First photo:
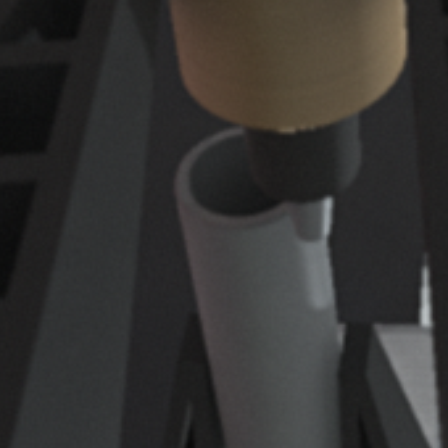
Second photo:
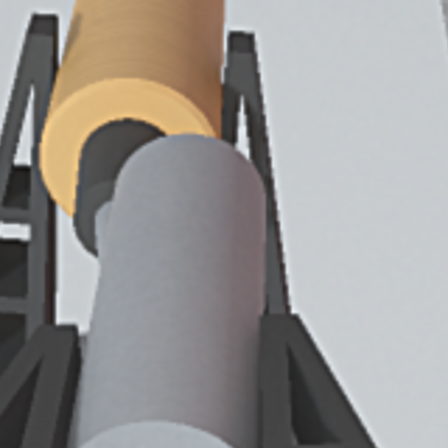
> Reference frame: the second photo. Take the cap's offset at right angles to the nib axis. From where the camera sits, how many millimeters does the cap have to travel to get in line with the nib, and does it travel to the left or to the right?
5.8 mm, to the left

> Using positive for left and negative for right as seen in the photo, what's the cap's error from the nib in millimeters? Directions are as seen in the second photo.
-5.8 mm

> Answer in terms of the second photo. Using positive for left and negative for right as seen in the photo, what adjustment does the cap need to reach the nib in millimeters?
+5.8 mm

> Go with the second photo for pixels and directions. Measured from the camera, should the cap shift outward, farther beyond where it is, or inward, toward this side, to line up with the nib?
Outward

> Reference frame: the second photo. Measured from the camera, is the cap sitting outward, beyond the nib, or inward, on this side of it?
Inward

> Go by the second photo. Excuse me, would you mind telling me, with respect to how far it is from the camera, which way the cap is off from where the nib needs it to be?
Too near the camera
